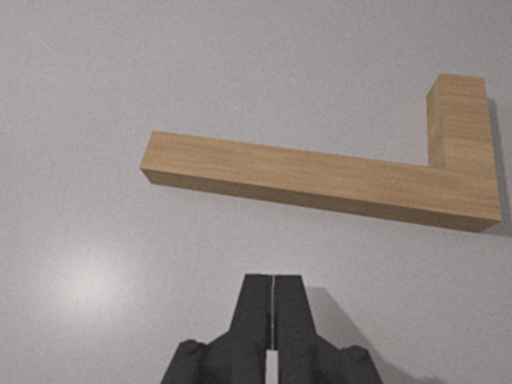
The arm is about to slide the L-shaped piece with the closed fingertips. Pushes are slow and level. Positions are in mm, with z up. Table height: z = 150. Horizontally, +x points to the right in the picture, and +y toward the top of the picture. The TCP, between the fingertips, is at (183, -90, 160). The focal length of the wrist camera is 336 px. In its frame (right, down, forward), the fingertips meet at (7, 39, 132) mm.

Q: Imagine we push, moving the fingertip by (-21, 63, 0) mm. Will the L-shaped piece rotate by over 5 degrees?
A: Yes
